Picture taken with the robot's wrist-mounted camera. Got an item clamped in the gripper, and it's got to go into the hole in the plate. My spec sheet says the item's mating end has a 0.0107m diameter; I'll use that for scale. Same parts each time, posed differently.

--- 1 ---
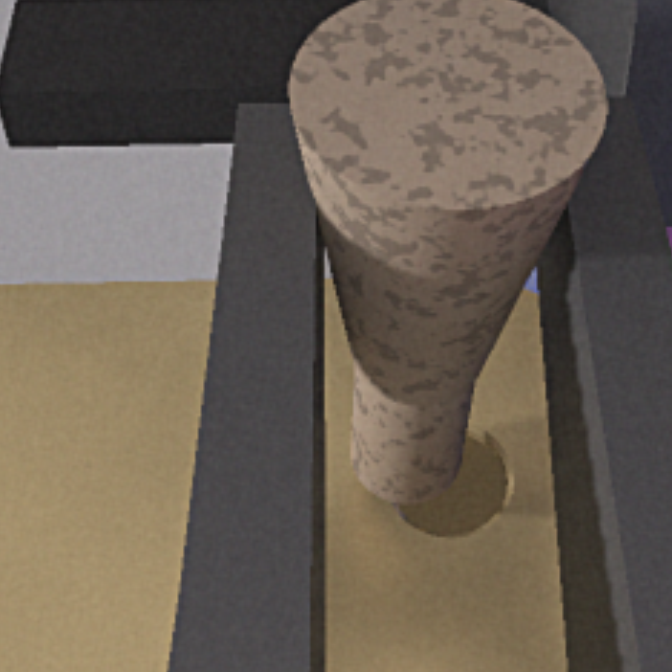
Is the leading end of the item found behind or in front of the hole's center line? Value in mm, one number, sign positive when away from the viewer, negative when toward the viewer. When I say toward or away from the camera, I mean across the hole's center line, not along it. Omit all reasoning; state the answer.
0
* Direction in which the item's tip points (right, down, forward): [-0.02, 0.63, 0.78]

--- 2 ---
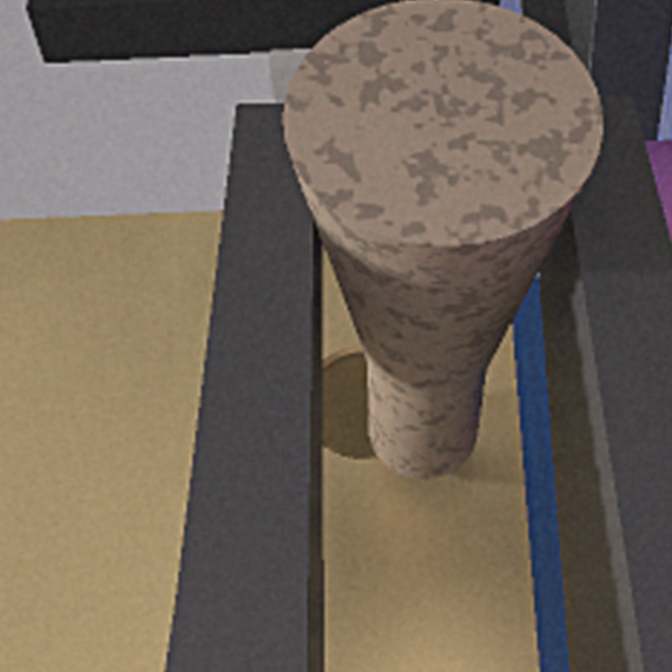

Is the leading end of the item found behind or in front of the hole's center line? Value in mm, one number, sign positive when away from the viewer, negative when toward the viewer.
-5
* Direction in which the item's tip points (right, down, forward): [0.03, 0.55, 0.83]

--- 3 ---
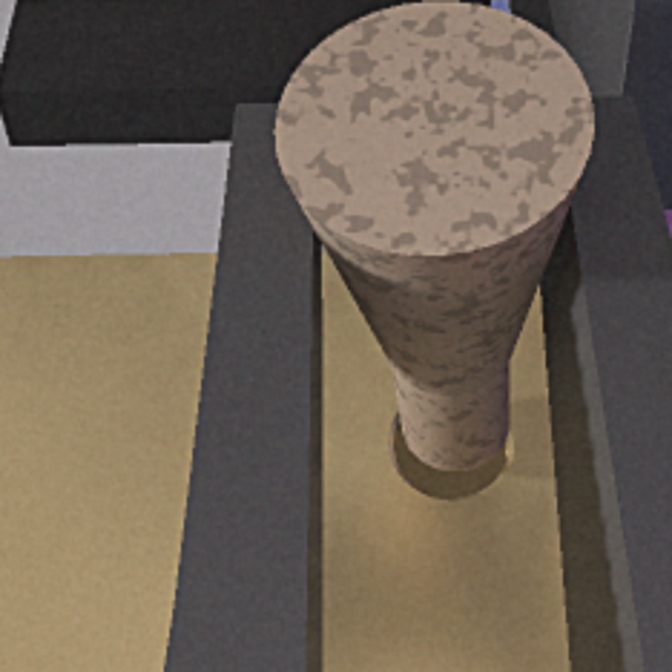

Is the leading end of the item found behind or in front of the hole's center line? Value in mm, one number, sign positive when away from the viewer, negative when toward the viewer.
0
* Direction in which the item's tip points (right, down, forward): [0.11, 0.53, 0.84]

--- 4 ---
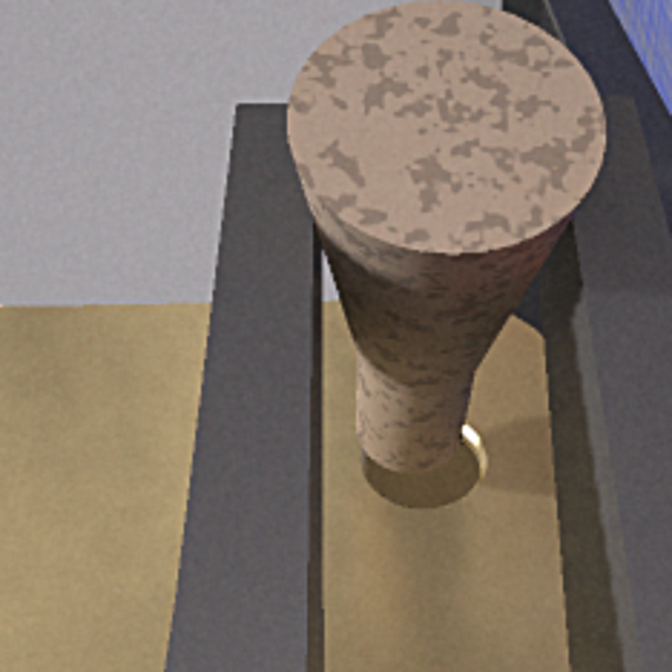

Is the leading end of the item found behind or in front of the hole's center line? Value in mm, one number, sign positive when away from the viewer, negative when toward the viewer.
0
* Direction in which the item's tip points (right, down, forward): [-0.01, 0.53, 0.85]

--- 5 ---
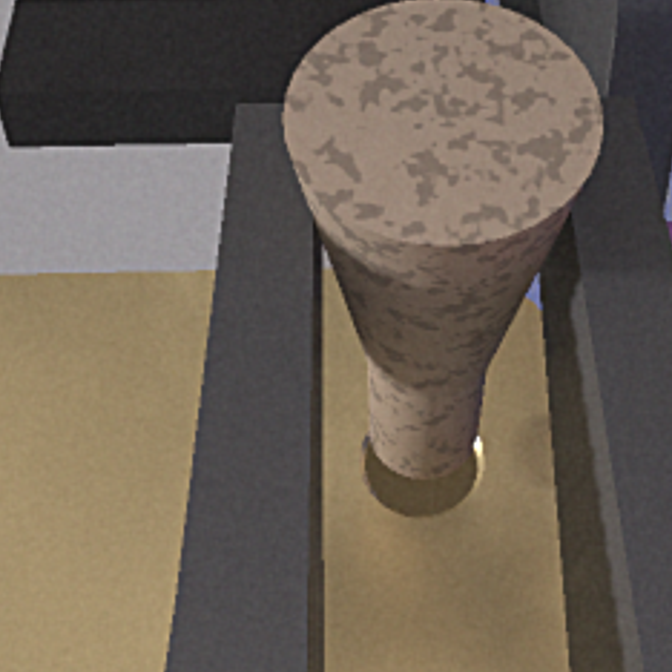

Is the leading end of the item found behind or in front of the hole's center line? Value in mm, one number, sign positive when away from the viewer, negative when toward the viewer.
0
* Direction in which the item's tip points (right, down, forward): [0.03, 0.55, 0.83]

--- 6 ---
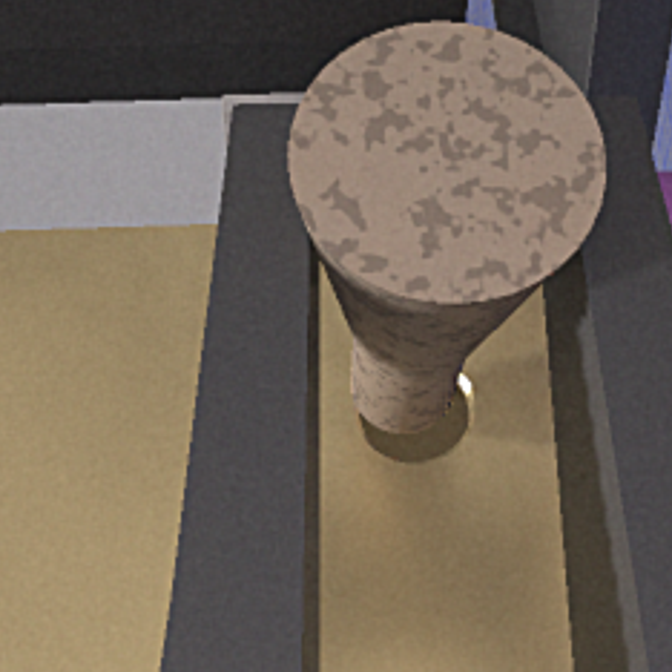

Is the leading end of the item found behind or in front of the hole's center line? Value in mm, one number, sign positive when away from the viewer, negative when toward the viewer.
0
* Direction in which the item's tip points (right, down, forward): [-0.02, 0.40, 0.91]

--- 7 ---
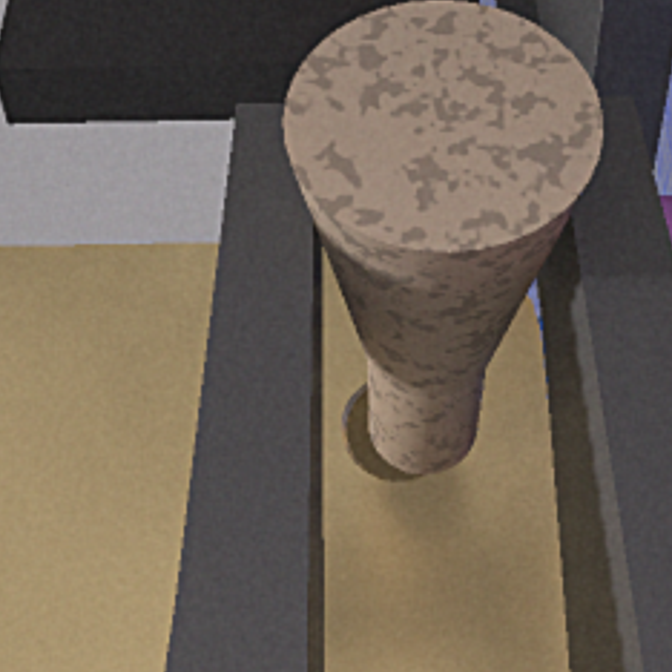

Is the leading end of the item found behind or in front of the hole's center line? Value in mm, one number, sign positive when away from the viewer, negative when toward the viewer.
-4
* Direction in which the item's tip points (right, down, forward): [0.03, 0.54, 0.84]

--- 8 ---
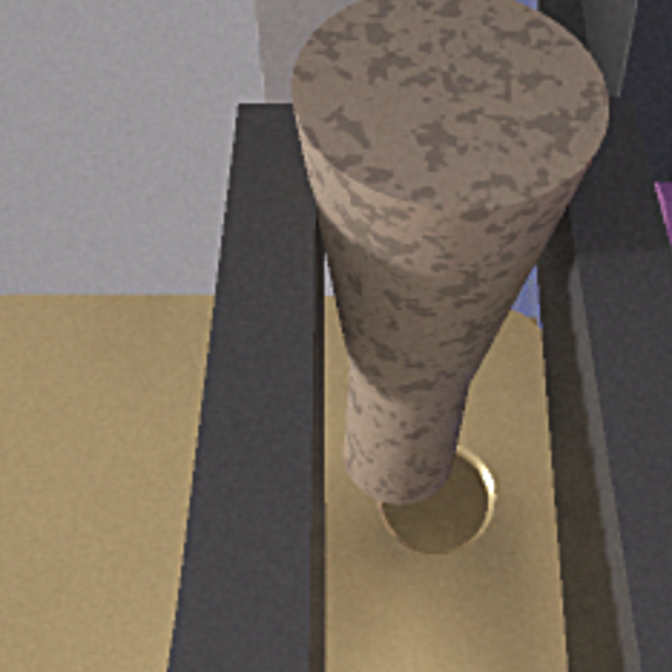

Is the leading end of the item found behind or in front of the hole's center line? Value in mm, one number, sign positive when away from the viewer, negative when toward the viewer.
-2
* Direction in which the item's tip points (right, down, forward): [-0.04, 0.63, 0.78]
